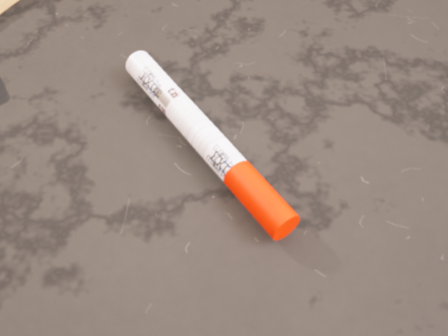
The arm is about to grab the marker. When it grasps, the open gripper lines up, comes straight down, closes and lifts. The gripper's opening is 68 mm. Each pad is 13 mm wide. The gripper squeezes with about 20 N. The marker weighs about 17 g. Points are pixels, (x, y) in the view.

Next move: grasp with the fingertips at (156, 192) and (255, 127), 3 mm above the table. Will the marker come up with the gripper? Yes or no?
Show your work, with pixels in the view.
Way in: clear.
The fingers overlap it by 13 mm from their tips.
Width at the pads: 16 mm
Once gripped, the pads press on it head-on.
Weight: about 17 g
Center of mass: (203, 136), 10 mm horizontally from the middle of where it's gripped
The pads can hold that.
Answer: Yes
